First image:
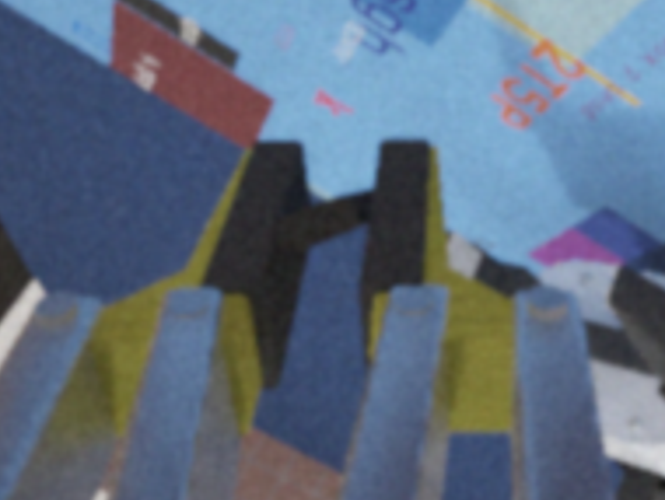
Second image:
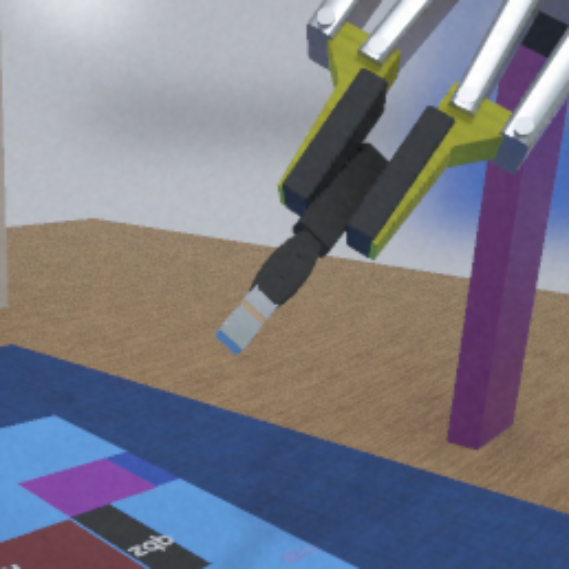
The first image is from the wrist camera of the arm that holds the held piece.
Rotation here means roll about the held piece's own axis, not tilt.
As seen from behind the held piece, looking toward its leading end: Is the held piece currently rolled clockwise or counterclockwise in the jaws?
Counterclockwise

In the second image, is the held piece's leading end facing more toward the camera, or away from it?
Toward

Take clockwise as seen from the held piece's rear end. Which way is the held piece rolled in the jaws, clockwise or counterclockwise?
Counterclockwise

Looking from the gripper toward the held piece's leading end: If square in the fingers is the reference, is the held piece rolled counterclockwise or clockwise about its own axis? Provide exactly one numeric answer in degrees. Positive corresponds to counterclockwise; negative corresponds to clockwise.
19.7
